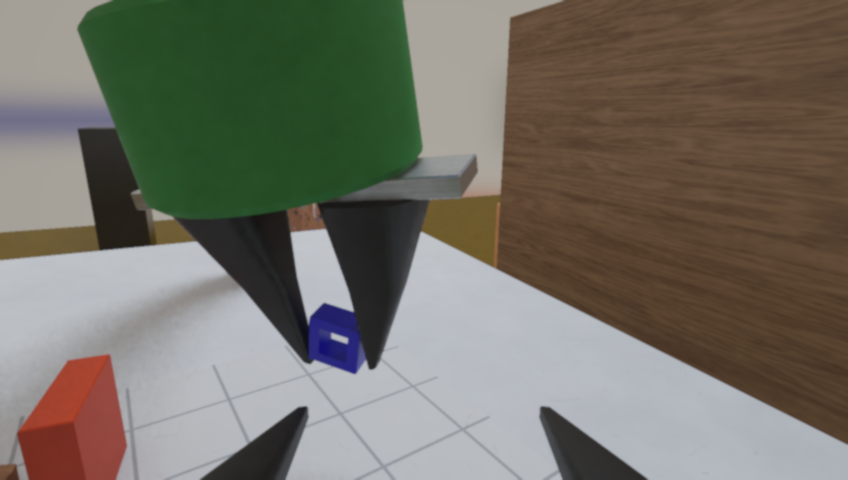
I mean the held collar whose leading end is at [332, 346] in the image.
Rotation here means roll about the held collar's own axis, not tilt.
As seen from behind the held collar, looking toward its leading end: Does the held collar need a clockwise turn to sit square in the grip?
yes
